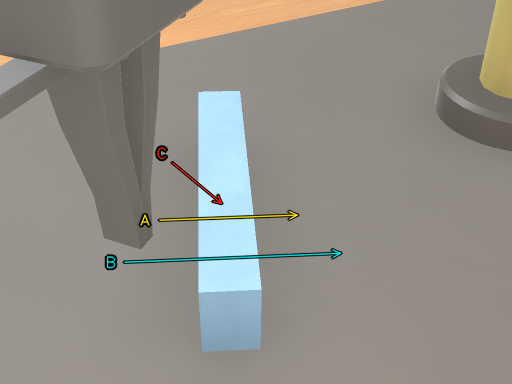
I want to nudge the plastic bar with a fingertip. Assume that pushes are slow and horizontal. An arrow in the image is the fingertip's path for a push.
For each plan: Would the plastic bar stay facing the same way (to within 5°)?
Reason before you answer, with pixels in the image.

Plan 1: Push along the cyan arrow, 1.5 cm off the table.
Center of mass: (224, 198)
Path: (124, 262) to (340, 253)
Looking along the push, its line passes 4.0 cm right of the center of mass.
Pushing on the right turns it counterclockwise.
Answer: No.
